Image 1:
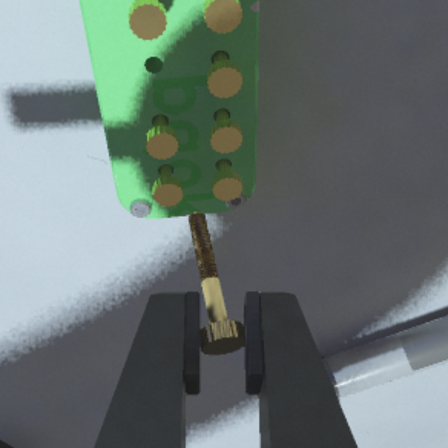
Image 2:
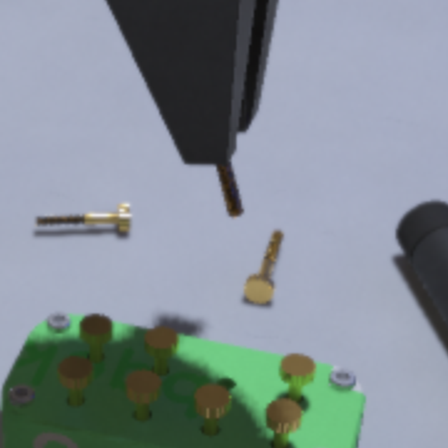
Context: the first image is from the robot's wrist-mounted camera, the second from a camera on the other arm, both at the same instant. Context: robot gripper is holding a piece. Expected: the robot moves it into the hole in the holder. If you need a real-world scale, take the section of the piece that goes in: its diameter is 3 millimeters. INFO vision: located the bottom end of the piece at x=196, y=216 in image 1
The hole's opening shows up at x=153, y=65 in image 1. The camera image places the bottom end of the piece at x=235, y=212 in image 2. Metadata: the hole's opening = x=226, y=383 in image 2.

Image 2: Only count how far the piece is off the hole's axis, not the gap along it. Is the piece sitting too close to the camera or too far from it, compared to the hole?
Too close
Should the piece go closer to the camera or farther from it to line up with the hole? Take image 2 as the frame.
Farther
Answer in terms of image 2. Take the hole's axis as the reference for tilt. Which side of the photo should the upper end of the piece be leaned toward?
The right.
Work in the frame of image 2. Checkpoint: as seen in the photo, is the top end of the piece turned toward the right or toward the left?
left
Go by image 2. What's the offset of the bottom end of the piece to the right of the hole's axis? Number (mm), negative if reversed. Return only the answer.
-1
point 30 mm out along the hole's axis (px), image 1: x=161, y=154
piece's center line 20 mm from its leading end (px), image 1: x=219, y=324
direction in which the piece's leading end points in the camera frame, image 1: [-0.18, -0.89, 0.41]
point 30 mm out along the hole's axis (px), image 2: x=235, y=270
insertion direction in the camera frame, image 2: [0.02, 0.77, 0.64]
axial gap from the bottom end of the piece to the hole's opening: 47 mm
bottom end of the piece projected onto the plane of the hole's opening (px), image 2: x=221, y=399
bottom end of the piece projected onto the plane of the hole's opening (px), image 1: x=177, y=62
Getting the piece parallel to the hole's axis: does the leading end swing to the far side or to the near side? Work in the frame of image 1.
far side
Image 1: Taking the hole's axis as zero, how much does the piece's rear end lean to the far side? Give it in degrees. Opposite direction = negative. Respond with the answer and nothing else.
14
